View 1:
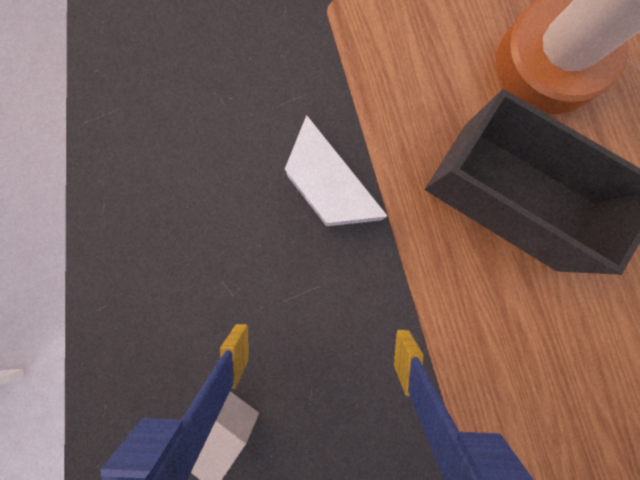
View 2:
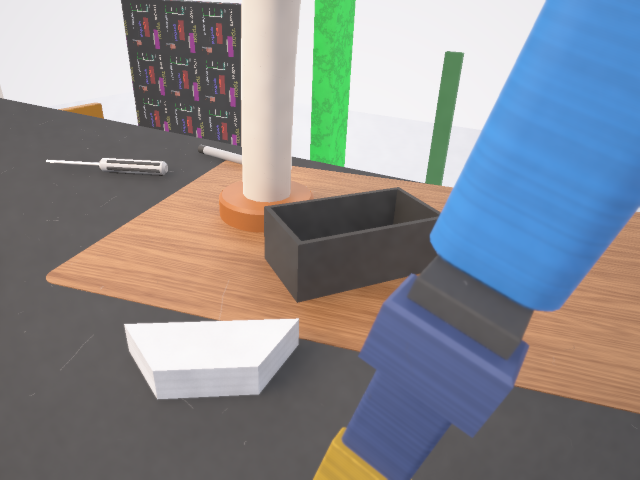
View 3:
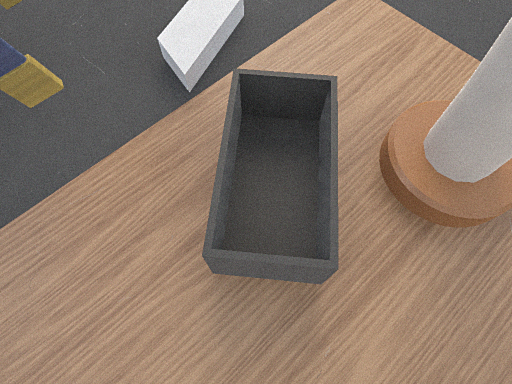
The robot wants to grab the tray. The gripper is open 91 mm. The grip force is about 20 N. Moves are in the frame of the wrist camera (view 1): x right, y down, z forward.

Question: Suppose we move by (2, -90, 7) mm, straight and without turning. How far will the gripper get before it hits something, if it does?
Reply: All the way

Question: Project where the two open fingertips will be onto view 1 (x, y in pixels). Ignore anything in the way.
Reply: (254, 200) and (395, 204)
